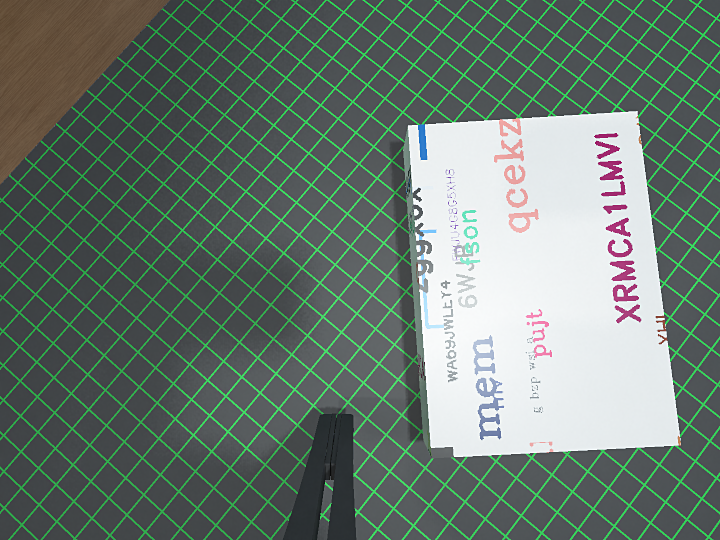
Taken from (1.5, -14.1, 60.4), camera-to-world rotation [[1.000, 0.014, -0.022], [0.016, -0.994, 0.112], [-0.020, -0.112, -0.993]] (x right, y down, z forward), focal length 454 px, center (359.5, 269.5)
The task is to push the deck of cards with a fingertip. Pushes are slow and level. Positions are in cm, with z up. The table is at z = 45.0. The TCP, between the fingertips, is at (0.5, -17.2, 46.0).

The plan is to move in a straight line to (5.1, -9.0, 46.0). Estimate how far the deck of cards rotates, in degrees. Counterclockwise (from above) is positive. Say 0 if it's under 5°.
-24

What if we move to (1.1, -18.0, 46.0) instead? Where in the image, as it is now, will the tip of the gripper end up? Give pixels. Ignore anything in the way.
(355, 448)

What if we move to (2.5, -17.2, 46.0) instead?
(400, 421)
